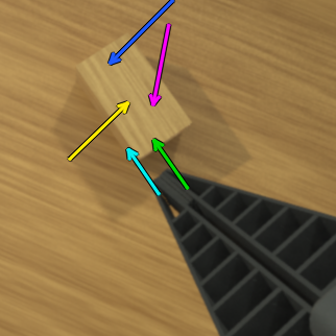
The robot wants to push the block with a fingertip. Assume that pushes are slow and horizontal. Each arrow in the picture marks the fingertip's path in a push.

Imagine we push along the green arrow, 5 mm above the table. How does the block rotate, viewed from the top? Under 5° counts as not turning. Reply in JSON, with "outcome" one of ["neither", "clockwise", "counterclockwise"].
{"outcome": "neither"}
